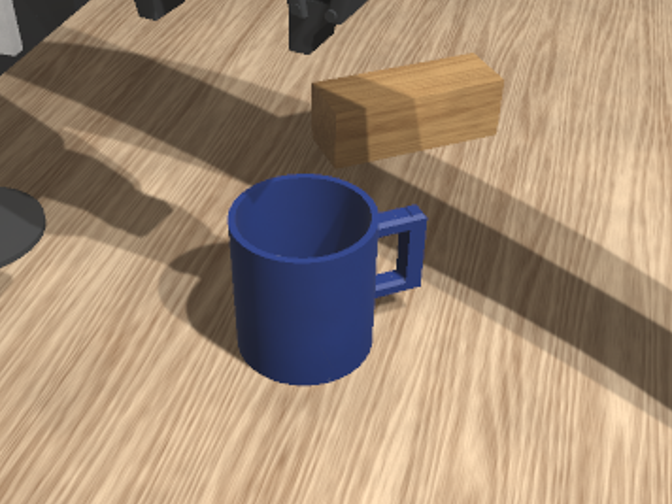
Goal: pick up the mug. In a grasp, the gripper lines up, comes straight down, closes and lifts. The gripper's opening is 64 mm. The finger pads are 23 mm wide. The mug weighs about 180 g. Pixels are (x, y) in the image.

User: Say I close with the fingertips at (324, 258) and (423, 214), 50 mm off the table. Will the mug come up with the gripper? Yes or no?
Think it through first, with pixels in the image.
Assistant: Way in: clear.
The fingers overlap it by 29 mm from their tips.
Width at the pads: 35 mm
Once gripped, the pads press on it about 15° from head-on.
Weight: about 180 g
Center of mass: (315, 285), 35 mm horizontally from the middle of where it's gripped
The pads can hold that.
Answer: Yes
